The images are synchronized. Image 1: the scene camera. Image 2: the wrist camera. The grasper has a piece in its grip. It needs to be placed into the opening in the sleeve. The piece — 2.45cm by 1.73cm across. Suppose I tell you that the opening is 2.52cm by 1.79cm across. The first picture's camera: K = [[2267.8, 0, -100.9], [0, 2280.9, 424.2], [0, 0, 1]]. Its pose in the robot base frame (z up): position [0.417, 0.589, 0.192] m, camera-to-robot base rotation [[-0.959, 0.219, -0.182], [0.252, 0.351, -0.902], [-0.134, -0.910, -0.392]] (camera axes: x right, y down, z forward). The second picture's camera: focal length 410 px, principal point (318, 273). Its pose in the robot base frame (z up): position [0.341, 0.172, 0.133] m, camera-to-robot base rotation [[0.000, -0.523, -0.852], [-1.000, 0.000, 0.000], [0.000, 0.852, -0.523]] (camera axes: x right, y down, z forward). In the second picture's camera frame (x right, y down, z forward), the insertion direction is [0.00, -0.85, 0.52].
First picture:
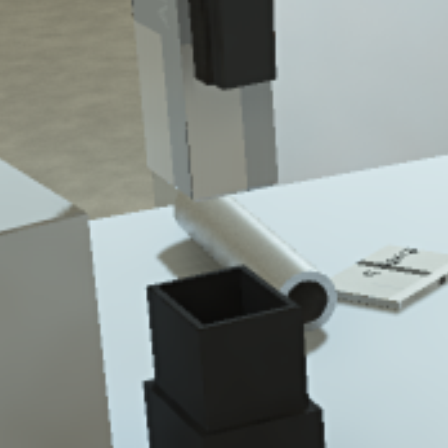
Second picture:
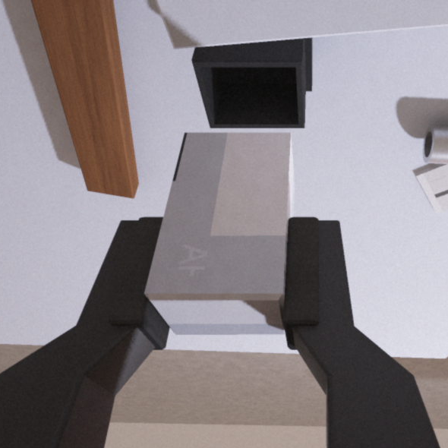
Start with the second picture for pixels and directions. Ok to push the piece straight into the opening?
Yes. It's lined up and straight, so push it straight in.
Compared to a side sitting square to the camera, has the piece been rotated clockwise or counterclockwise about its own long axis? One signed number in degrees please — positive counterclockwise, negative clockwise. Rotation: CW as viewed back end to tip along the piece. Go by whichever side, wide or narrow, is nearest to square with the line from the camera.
+14
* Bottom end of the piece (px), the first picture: (212, 178)
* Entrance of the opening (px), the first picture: (222, 295)
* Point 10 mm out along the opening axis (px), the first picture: (218, 247)
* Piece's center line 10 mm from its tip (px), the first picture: (208, 128)
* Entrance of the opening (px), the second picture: (252, 97)
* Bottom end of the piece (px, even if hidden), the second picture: (243, 158)
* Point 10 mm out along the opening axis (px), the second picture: (249, 121)
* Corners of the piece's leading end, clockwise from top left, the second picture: (190, 133), (287, 132), (291, 180), (205, 180)
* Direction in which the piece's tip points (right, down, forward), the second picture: [0.00, -0.85, 0.52]
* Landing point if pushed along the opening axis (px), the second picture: (252, 97)
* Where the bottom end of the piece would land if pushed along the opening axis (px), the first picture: (221, 295)
